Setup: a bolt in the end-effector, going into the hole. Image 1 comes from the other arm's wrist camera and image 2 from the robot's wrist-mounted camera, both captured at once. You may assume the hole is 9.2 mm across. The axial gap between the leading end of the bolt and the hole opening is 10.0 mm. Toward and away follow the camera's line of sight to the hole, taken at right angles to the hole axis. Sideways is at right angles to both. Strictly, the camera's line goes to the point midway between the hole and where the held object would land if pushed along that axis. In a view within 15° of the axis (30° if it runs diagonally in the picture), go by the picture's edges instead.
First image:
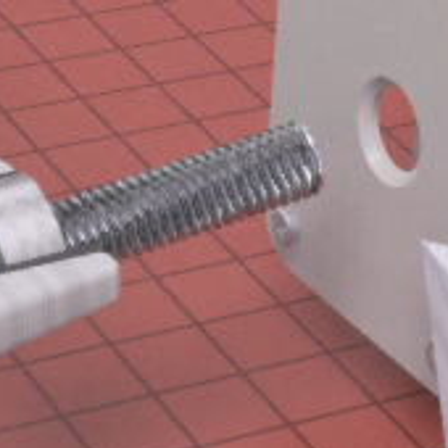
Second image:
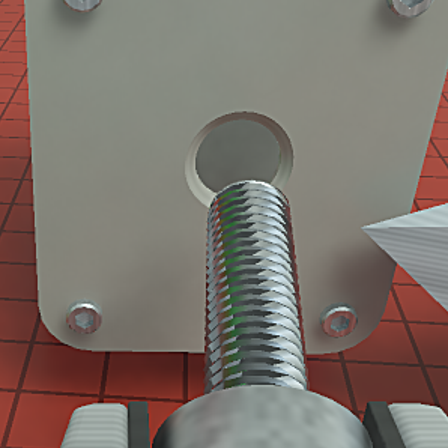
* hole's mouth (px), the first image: (388, 132)
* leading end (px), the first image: (307, 157)
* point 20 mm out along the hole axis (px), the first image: (227, 173)
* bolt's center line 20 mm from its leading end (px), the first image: (132, 216)
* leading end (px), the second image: (248, 213)
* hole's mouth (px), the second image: (238, 164)
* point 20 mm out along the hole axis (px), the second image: (268, 258)
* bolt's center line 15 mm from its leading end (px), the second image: (253, 317)
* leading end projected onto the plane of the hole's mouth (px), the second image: (235, 170)
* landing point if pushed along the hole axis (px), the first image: (386, 137)
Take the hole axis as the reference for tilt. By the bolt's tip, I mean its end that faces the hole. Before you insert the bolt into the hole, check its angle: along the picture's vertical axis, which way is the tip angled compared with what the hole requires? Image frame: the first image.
Up
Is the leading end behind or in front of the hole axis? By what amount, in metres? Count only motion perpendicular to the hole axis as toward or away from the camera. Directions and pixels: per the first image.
0.0006 m behind
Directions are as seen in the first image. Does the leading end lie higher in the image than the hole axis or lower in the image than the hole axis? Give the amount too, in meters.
0.0004 m lower
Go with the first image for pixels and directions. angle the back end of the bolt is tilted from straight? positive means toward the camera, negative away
-9°
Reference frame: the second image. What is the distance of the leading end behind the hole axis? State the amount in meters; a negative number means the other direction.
0.0005
